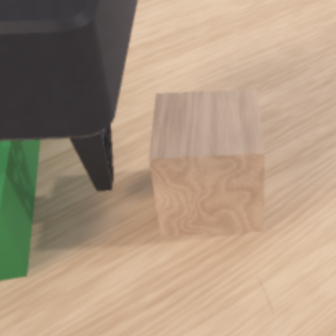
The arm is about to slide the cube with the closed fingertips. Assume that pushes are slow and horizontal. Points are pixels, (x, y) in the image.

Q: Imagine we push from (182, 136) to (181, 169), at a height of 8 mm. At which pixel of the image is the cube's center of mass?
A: (209, 161)

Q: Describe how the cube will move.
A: It slides, and turns counterclockwise by about 20° (seen from above).
